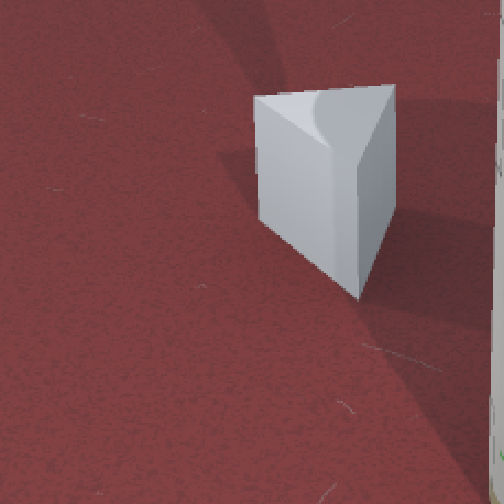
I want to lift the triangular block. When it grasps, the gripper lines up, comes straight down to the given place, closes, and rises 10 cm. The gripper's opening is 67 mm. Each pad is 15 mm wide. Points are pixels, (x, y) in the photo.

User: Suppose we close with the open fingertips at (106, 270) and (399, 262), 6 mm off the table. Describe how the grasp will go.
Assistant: It's held firmly, and lifts cleanly.
